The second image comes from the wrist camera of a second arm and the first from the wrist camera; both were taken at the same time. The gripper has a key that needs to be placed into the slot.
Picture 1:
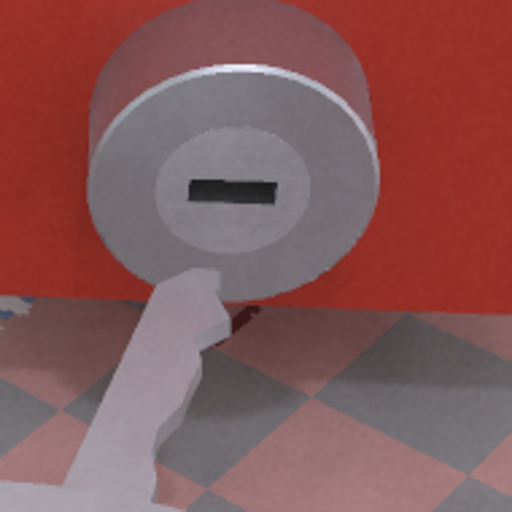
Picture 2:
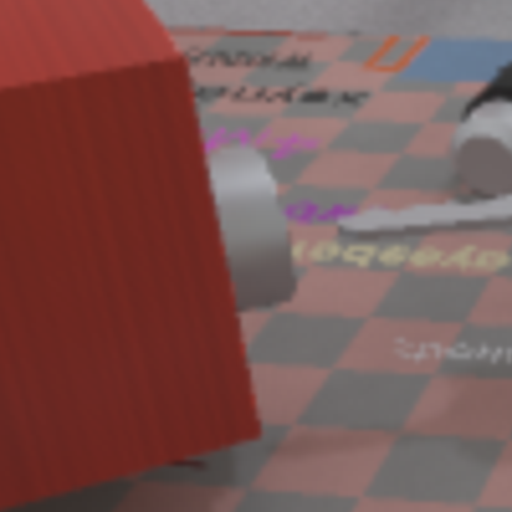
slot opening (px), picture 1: (232, 191)
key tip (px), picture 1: (207, 278)
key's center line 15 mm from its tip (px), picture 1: (156, 393)
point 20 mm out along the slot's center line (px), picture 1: (240, 343)
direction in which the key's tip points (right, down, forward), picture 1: [0.36, -0.65, 0.67]
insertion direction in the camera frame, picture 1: [0.08, -0.68, 0.73]
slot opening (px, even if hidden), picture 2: (271, 222)
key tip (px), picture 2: (338, 226)
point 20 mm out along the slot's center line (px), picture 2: (400, 194)
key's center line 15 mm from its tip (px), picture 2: (438, 217)
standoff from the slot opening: 9.2 mm
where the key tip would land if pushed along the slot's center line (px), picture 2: (277, 240)
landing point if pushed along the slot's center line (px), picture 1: (204, 211)

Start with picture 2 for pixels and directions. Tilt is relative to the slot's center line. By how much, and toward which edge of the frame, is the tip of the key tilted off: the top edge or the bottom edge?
7.3° toward the top edge

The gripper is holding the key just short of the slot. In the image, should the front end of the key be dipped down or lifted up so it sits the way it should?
down

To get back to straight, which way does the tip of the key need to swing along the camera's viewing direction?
Toward the camera

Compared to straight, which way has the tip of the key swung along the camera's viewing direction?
Away from the camera

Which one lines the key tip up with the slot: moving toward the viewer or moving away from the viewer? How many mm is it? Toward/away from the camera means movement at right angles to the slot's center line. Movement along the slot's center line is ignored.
1.0 mm away

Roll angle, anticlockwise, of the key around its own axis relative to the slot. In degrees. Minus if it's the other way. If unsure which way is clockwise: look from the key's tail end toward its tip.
4.9

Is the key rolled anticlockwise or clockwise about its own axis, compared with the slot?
anticlockwise
